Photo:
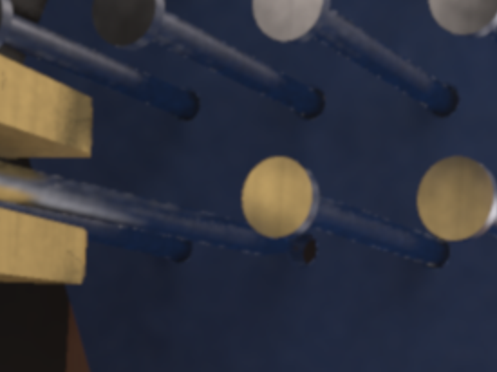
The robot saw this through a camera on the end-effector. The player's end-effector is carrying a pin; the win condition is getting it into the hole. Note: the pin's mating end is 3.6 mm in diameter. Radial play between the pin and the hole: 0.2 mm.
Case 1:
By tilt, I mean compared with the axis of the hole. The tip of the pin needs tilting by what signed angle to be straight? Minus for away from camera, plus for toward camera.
-5.3°
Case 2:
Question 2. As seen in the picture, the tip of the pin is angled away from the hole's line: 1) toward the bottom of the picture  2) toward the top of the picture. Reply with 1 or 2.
2
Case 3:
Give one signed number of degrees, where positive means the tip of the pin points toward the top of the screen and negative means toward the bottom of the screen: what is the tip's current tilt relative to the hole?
2.4
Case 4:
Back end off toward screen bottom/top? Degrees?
Toward screen bottom, 2.4°
